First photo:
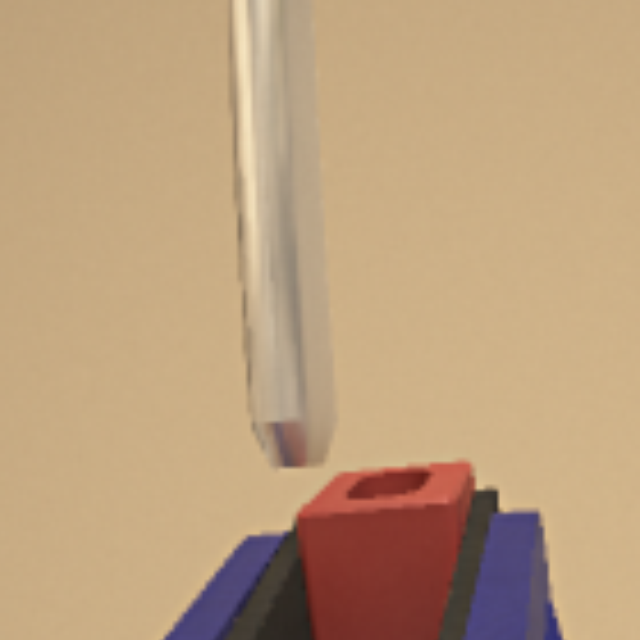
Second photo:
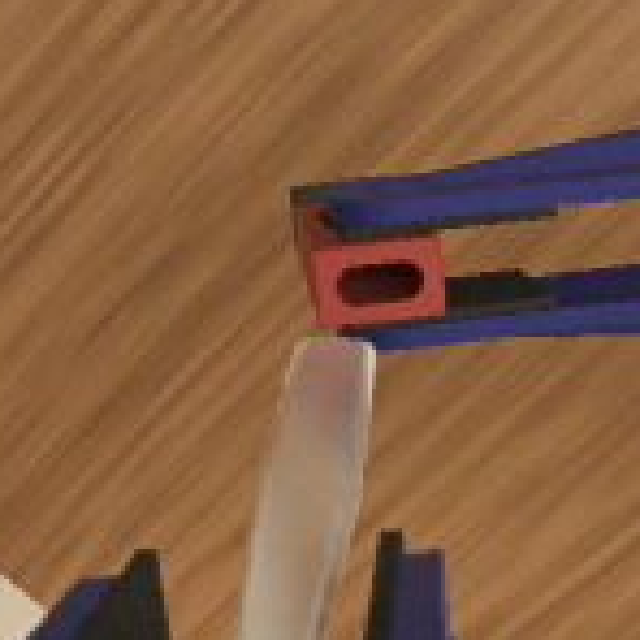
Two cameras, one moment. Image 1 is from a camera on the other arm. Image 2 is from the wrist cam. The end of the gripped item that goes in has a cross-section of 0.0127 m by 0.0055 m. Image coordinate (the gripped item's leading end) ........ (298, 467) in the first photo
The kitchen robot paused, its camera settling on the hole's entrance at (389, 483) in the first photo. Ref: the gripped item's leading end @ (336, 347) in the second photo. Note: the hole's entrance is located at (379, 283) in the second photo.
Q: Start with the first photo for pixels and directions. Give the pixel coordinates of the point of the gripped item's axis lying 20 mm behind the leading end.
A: (283, 249)
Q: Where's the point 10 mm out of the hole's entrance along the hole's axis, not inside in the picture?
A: (376, 366)
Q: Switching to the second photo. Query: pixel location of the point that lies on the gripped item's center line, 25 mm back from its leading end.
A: (325, 401)
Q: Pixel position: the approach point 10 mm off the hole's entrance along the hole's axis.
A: (388, 300)
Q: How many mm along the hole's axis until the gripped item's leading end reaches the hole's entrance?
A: 1.1 mm
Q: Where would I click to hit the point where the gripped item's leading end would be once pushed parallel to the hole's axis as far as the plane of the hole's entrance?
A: (335, 345)
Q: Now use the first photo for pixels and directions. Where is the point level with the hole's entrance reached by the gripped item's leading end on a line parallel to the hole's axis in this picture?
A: (300, 479)
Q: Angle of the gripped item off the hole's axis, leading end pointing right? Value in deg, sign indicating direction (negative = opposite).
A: -2
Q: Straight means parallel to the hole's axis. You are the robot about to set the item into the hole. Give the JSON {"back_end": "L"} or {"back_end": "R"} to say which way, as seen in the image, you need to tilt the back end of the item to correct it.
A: {"back_end": "L"}
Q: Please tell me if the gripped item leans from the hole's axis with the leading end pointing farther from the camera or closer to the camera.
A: closer
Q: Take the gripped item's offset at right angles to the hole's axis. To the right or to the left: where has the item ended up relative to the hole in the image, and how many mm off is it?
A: To the left, 7.7 mm
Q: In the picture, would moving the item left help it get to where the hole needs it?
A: No
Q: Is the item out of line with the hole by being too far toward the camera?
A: No
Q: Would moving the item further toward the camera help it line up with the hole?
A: Yes
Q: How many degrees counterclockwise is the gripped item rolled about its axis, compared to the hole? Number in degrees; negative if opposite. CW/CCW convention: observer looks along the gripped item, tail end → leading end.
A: -8
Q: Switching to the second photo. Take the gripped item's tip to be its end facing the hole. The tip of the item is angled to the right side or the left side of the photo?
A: It is angled to the right side.
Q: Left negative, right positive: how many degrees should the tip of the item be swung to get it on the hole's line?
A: -8°
